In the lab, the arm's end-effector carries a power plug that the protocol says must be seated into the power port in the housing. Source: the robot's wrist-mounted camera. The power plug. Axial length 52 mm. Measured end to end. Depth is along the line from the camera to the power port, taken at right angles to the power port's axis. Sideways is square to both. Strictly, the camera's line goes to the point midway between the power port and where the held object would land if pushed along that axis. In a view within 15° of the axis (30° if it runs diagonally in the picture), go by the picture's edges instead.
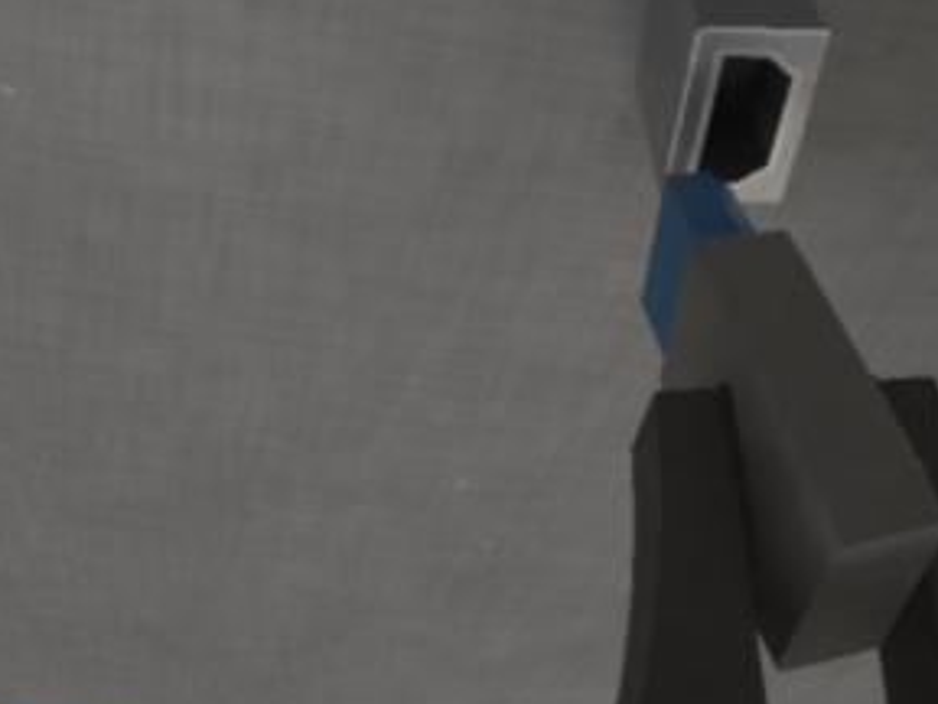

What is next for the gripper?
Tilt the power plug's back end 9° left and 2° farther from the camera, pivoting on its tip. Move the power plug 10 mm right and 6 mm closer to the camera. Then push it straight in.
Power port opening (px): (744, 122)
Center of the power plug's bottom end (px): (686, 236)
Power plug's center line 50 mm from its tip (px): (850, 583)
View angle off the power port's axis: 43°
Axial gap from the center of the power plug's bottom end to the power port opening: 10 mm
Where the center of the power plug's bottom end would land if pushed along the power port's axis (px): (673, 178)
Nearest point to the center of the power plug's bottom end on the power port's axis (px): (762, 180)
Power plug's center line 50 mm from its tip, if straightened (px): (767, 620)
